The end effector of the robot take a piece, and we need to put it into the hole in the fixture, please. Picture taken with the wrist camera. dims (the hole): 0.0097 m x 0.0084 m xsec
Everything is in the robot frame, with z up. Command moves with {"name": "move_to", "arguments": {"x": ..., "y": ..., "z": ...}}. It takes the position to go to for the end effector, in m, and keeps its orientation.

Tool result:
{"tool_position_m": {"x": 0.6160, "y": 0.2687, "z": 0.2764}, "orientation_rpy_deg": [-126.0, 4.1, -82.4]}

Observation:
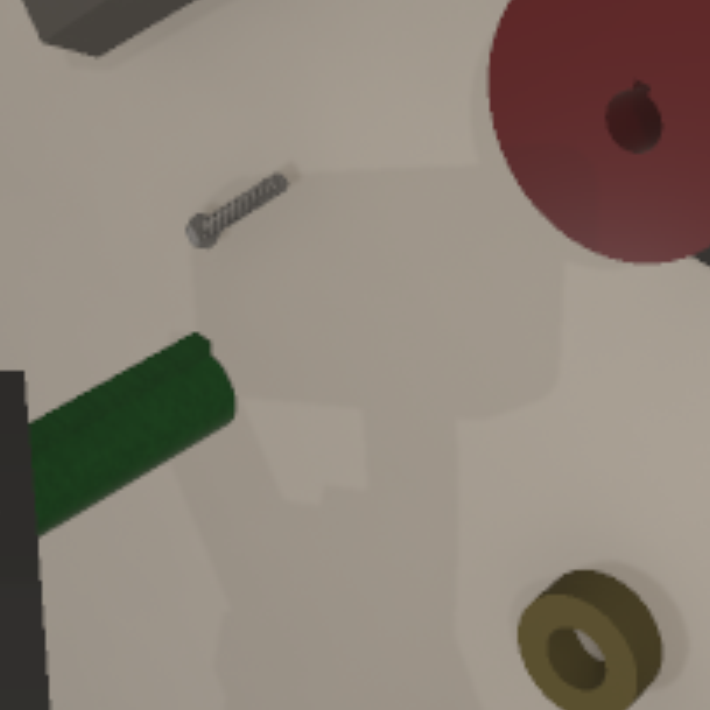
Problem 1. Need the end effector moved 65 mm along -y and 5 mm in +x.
{"name": "move_to", "arguments": {"x": 0.6210, "y": 0.2037, "z": 0.2764}}
